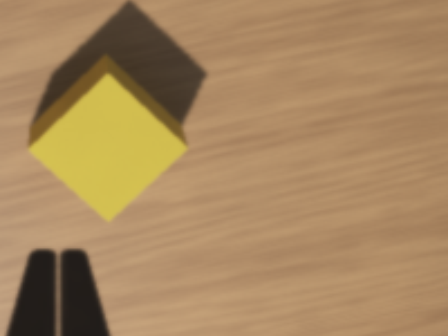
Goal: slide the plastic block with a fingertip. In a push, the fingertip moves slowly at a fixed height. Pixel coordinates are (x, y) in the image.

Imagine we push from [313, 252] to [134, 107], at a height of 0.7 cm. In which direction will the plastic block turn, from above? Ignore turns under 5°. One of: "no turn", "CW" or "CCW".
CCW
